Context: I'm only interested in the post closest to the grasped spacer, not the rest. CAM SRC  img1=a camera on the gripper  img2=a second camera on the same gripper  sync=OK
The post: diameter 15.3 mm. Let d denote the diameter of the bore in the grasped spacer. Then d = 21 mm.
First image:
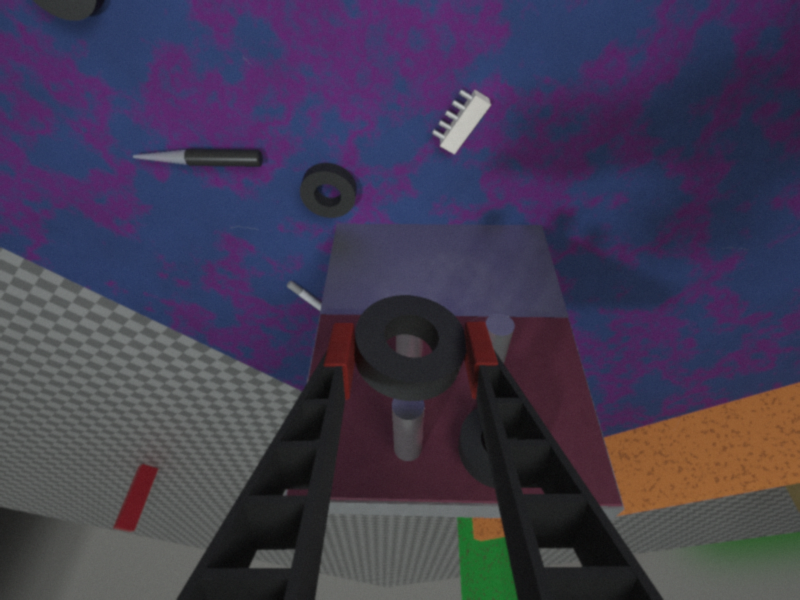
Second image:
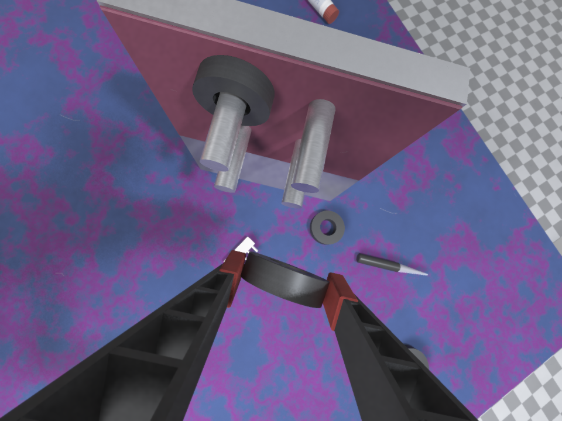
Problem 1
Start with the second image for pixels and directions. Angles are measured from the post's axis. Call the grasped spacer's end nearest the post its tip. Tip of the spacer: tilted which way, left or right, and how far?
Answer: 8.0° to the right

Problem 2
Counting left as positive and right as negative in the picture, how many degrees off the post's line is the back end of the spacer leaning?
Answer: 8.0°

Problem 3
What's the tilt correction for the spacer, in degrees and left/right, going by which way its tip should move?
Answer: 8.0° left

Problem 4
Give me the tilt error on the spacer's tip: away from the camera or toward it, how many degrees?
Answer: Toward the camera, 2.1°
